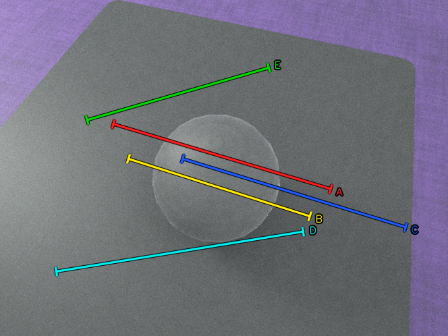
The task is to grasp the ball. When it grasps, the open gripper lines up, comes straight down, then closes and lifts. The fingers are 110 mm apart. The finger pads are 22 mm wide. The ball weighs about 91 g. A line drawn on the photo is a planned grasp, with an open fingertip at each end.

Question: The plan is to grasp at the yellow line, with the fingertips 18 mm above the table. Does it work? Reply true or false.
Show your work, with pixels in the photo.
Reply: Open fingertips: (128, 158) and (309, 216)
Way in: clear.
The fingers overlap it by 48 mm from their tips.
Width at the pads: 66 mm
Once gripped, the pads press on it head-on.
Weight: about 91 g
Center of mass: (216, 177), 2 mm horizontally from the middle of where it's gripped
The pads can hold that.
Answer: true
